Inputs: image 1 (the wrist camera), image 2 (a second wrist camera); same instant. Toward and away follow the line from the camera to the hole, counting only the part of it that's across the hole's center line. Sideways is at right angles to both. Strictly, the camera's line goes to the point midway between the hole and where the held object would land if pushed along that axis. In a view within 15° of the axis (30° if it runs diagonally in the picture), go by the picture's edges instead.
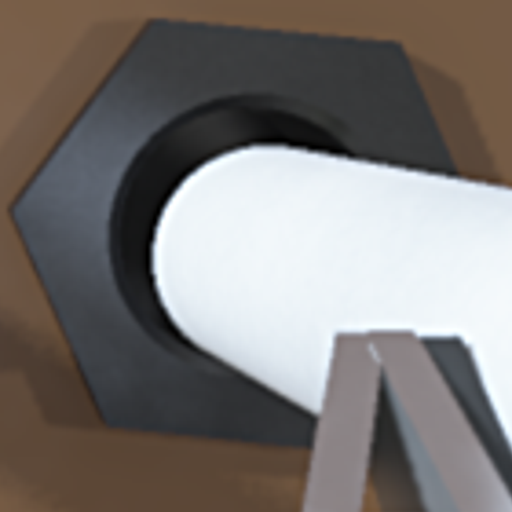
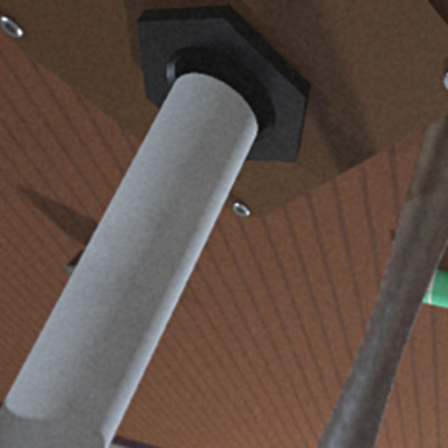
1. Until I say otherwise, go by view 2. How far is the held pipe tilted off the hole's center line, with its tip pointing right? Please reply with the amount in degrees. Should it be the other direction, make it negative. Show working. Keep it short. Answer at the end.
Tip at (215, 111)
50 mm back along its center line: (112, 316)
If it were straight, that would be at (112, 316)
The difference has a component of 0.0 px left
At about 5.93 px/mm, that's 0.0 / 5.93 = 0.0 mm
Its back end leans asin(0.0 / 50) = 0° that way
Answer: 0
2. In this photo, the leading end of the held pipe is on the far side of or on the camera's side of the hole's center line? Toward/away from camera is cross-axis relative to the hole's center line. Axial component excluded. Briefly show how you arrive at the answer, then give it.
View 2: tip at (215, 111), hole at (221, 97)
View 1: tip at (267, 257), hole at (253, 236)
Let g be the gap along the axis, d the offset away from view 2's camera, and s the offset to the right in view 2
s ≈ 0.1 mm
In view 2 it looks 3.0 mm out along the axis: 0.79 g + 0.61 d = 3.0
In view 1 it looks 1.3 mm across the axis (down is positive): -0.89 d + 0.45 s = 1.3
Solving: g = 4.9 mm, d = -1.4 mm
Answer: Camera's side
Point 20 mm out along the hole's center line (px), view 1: (315, 257)
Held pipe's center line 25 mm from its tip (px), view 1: (351, 288)
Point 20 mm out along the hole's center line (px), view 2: (184, 172)
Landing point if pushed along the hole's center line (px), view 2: (224, 94)
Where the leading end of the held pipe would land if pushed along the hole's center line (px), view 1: (253, 252)
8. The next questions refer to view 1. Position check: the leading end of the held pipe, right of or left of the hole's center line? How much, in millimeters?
0.1 mm right
